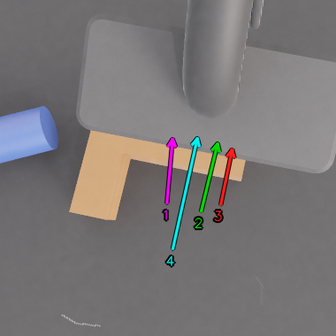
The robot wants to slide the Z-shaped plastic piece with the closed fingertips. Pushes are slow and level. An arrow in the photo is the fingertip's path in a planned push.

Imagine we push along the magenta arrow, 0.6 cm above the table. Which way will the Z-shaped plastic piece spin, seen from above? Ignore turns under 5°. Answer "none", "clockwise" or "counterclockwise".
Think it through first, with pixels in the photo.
The push goes from (166, 202) to (172, 139).
In the photo, it goes mostly up.
The center of mass is at (170, 147).
The push's line passes through the center of mass.
Pushing up, through the center of mass, slides it with almost no turn.
Answer: none
